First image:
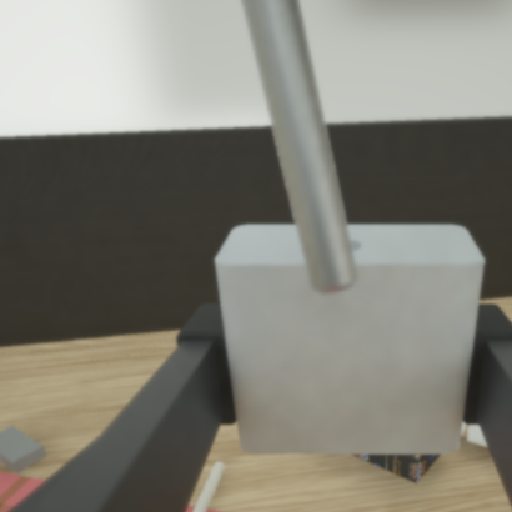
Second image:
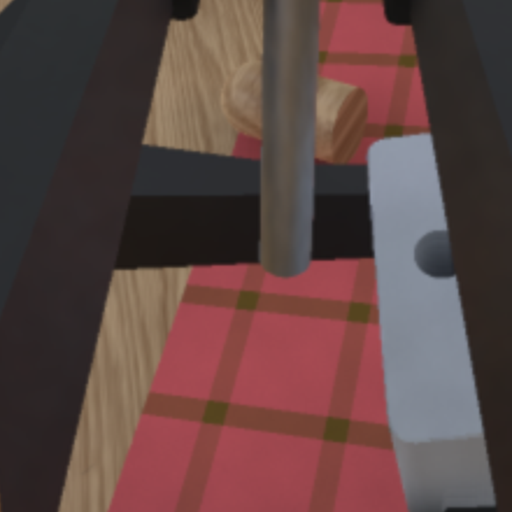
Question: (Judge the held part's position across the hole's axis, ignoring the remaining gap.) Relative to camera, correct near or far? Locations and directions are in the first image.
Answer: Far

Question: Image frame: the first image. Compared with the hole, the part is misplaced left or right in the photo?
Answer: Left

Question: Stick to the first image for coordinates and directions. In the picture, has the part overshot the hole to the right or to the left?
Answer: It has overshot to the left.

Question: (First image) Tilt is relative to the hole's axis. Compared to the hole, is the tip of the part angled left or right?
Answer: Right.

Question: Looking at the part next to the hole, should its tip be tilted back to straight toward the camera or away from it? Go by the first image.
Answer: Its tip should be tilted back away from the camera.

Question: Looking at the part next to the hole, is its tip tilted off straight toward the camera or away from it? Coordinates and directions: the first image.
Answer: Its tip is tilted off toward the camera.

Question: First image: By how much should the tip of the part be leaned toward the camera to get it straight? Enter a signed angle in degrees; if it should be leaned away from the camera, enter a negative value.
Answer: -11°
